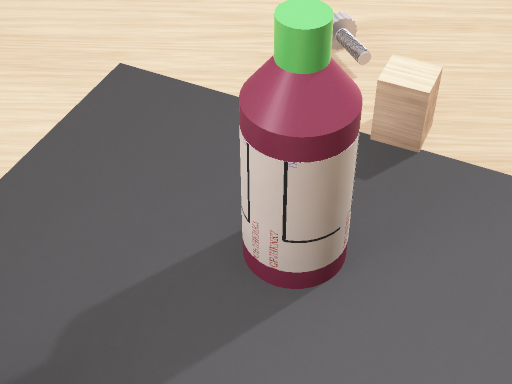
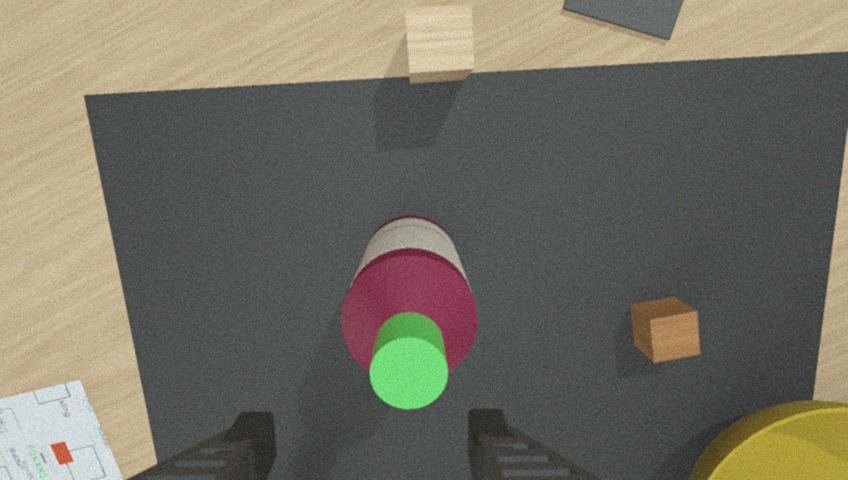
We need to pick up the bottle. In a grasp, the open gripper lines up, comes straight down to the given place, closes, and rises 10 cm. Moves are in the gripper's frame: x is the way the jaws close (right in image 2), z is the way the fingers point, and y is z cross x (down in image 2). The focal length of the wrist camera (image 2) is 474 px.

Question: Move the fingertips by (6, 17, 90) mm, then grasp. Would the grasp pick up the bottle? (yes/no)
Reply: yes

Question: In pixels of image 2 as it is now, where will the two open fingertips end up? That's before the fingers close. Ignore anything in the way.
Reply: (353, 342) and (458, 341)

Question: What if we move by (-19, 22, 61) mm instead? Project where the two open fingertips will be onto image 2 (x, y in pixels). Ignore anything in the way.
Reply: (274, 388) and (396, 386)

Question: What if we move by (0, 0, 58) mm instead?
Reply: (322, 336) and (449, 334)

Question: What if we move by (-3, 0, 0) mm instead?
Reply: (264, 434) and (456, 432)

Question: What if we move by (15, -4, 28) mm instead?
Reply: (355, 362) and (509, 361)
